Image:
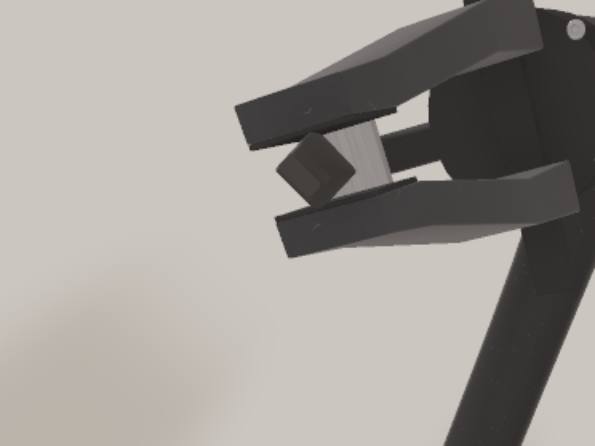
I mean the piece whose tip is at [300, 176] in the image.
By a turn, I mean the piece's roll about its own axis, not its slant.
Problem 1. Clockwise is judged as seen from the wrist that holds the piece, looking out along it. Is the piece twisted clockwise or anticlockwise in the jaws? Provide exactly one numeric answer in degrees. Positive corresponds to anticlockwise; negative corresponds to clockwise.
-29

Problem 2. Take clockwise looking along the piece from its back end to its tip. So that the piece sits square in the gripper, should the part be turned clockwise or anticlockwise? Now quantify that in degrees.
Anticlockwise, 29 deg
